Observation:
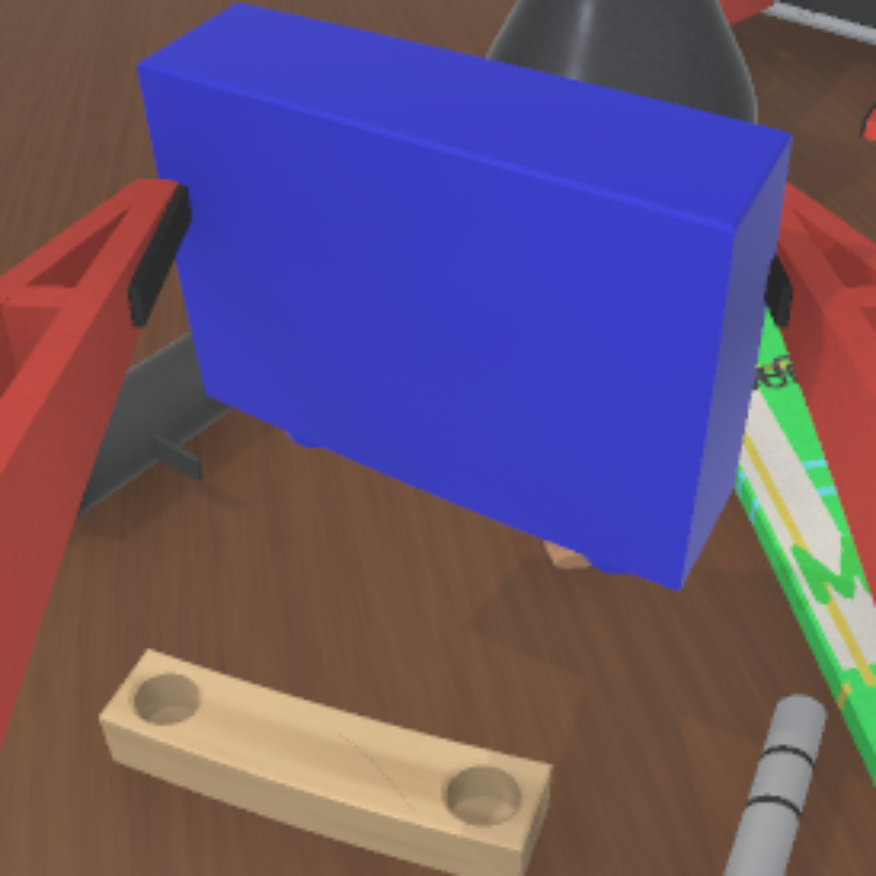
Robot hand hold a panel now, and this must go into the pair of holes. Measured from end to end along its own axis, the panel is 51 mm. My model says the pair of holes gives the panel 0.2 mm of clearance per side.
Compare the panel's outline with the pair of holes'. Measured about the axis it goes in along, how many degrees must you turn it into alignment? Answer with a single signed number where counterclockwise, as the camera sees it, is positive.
+11.9 degrees
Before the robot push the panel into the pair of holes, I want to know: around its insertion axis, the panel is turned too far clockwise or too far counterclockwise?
Too far clockwise
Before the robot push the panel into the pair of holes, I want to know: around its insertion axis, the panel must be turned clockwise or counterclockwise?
Counterclockwise
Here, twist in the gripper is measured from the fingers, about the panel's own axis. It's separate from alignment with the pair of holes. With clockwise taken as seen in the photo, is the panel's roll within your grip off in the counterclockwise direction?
No
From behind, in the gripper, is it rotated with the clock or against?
with
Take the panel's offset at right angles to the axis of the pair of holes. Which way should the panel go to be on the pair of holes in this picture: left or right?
left
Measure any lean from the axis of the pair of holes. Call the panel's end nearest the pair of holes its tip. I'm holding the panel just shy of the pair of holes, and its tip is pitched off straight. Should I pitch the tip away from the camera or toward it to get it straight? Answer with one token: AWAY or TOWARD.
TOWARD
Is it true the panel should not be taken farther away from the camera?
Yes
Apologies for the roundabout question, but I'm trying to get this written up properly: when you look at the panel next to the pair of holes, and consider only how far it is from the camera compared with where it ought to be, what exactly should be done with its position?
Move it closer to the camera
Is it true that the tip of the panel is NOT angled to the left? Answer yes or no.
yes
